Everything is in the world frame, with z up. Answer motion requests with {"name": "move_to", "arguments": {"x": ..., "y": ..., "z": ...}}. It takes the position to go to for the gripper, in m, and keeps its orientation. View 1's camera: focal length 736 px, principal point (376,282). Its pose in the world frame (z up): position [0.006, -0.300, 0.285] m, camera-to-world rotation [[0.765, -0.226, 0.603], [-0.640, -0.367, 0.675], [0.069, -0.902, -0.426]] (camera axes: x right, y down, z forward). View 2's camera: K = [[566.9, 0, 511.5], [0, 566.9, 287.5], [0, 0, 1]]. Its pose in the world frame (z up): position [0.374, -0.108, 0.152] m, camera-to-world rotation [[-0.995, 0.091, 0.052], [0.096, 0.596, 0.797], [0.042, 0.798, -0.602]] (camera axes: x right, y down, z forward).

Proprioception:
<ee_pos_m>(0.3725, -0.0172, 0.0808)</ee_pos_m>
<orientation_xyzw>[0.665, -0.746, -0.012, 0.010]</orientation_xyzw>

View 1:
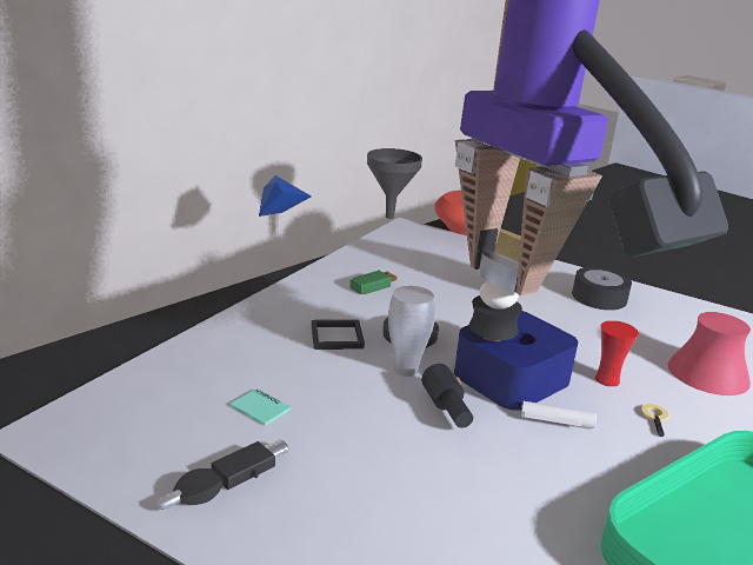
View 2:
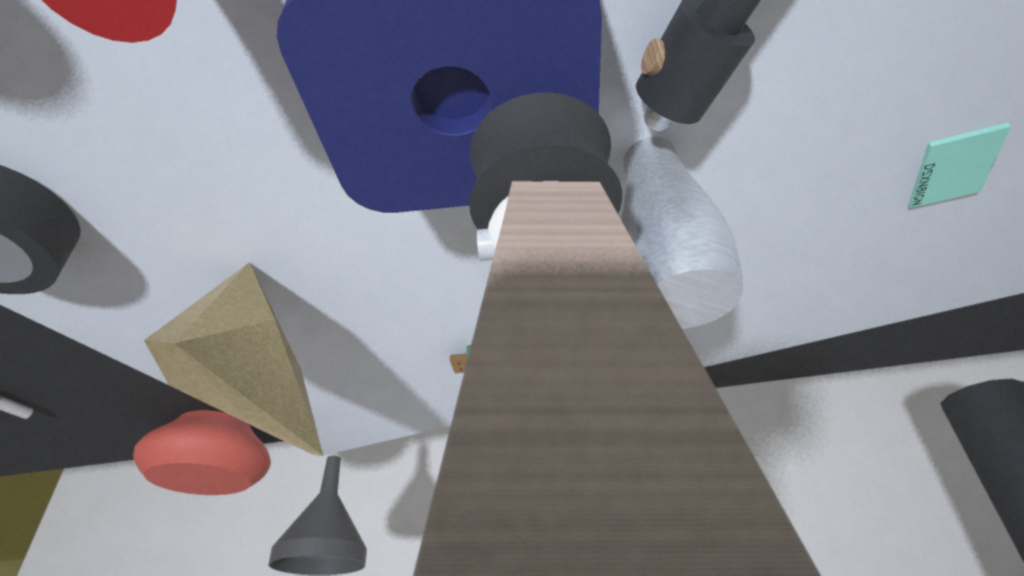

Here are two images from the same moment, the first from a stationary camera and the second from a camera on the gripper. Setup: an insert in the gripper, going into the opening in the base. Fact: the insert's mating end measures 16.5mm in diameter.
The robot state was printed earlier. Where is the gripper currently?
(0.3725, -0.0172, 0.0808)
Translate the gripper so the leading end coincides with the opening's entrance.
{"name": "move_to", "arguments": {"x": 0.3927, "y": -0.0281, "z": 0.0783}}
